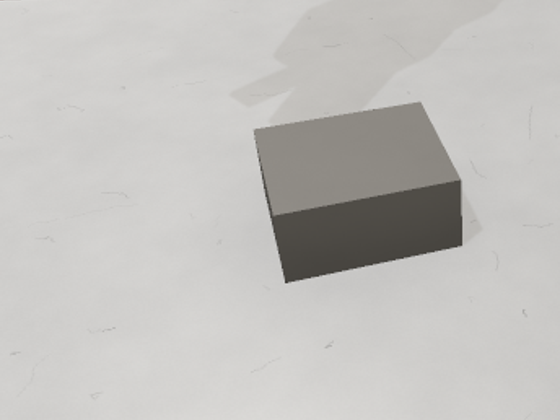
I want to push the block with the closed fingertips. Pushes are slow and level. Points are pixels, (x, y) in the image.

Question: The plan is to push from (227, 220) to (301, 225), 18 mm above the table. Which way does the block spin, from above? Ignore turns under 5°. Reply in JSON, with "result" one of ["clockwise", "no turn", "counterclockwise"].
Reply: {"result": "counterclockwise"}
